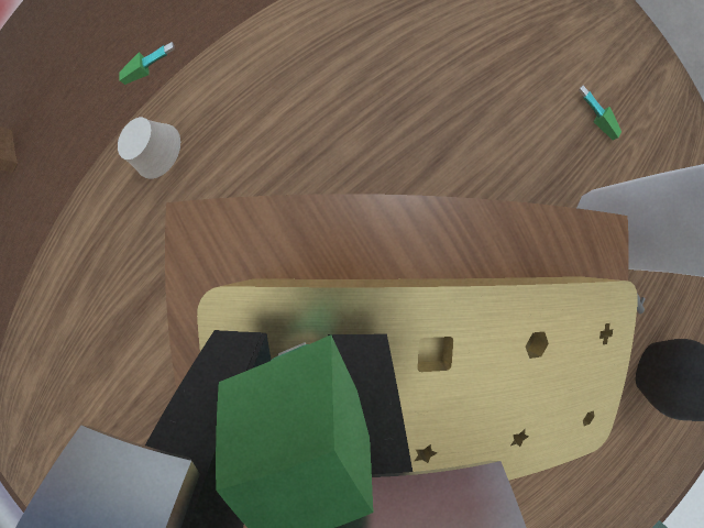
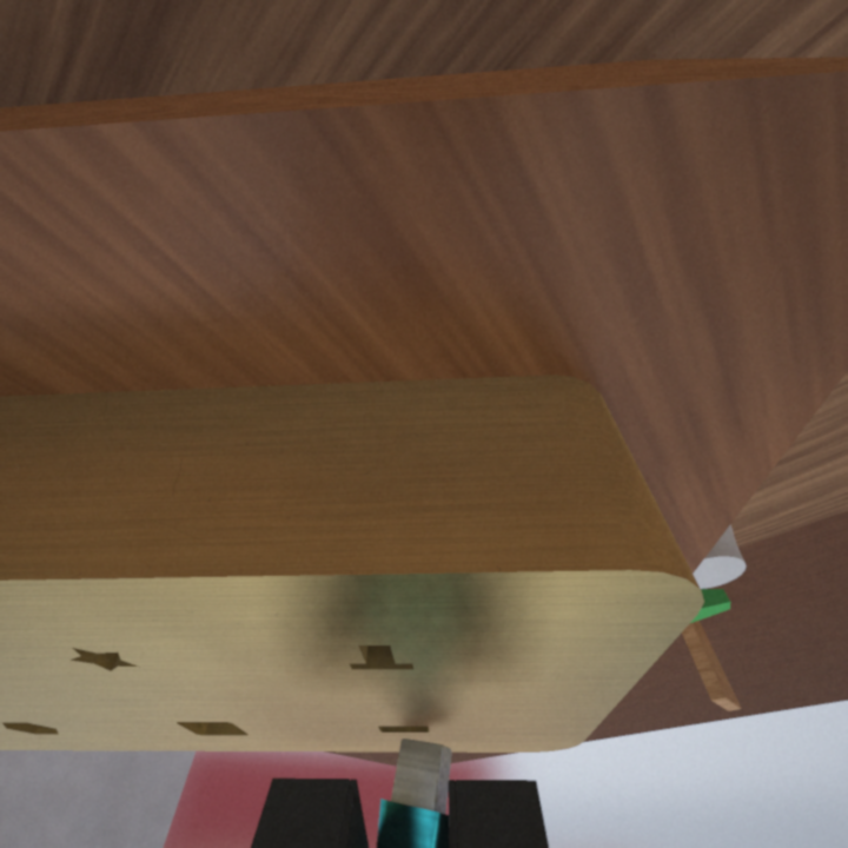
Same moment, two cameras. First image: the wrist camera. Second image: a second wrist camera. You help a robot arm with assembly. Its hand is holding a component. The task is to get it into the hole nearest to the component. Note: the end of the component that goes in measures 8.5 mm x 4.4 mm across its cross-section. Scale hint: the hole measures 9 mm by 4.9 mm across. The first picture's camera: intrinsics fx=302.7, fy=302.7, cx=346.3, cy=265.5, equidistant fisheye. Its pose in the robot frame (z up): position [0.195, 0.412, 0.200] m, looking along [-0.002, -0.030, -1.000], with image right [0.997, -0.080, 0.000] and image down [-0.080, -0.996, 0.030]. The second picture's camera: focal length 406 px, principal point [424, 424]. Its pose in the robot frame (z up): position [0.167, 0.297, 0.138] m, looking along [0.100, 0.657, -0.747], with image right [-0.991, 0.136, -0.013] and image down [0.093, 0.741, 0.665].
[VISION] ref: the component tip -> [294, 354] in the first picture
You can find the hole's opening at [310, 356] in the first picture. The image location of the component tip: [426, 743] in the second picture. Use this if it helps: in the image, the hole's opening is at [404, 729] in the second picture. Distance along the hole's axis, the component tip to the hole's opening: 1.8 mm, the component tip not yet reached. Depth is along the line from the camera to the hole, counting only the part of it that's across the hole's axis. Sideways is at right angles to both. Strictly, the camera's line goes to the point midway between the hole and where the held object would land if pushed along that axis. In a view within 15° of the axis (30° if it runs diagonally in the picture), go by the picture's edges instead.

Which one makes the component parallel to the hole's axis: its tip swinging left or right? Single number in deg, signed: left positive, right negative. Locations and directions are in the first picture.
-7
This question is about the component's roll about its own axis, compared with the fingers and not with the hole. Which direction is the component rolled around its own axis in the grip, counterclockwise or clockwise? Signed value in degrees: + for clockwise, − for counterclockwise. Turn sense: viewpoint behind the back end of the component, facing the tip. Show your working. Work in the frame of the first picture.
Across its tip, its midline runs from [281, 360] to [308, 349]
Square in the fingers, that would run from [279, 354] to [309, 354]
So it's rolled about 24° counterclockwise
=> -24
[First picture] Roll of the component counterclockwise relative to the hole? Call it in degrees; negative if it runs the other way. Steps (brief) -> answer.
Across its tip, its midline runs from [281, 360] to [308, 349]
Matched to the hole, that would run from [279, 355] to [309, 354]
So it's rolled about 23° counterclockwise
=> +23
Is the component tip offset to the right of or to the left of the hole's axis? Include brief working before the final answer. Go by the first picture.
Tip at [294, 354], hole at [310, 356]
Gap along the axis ≈ 1.8 mm
Pushed straight in, it lands at [295, 352]
Its miss has a component of 14.7 px left
Scale that way ≈ 3.63 px/mm
Offset = 14.7 / 3.63 = 4.0 mm
=> left
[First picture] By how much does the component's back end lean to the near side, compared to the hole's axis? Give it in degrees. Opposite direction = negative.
+8
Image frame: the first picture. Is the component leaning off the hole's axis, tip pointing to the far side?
yes
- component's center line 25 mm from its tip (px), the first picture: [294, 386]
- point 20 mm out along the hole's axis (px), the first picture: [299, 386]
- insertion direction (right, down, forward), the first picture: [0.00, -0.03, 1.00]
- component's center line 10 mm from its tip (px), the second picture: [416, 821]
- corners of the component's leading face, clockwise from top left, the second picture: [401, 737], [441, 744], [451, 749], [412, 742]
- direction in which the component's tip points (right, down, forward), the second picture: [0.17, -0.71, 0.68]
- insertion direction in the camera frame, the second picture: [0.01, -0.66, 0.75]
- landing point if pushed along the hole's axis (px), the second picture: [426, 730]
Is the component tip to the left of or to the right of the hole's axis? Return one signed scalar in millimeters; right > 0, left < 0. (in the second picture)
+4.0
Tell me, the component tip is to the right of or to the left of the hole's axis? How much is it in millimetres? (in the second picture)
4.0 mm right
